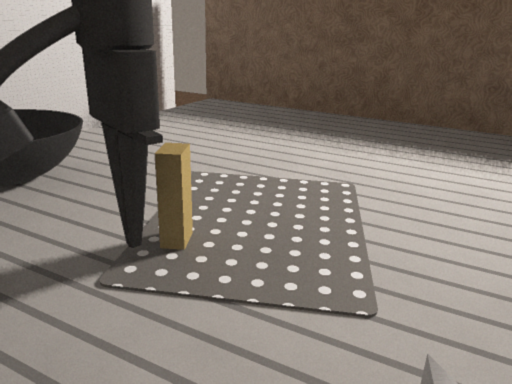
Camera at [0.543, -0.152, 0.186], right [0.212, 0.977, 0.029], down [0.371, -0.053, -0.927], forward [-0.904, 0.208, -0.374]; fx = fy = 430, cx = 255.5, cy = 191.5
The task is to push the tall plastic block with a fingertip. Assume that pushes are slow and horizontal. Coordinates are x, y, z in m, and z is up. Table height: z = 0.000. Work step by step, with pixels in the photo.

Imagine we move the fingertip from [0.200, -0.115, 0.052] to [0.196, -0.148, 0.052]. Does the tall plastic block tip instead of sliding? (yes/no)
Center of mass: [175, 196]
Path: [209, 185] to [169, 185]
The push is 0.052 m up, and the edge of the base is 0.011 m past the center of mass.
Tipping takes table friction over about 0.2, and most tables have more.
Answer: yes
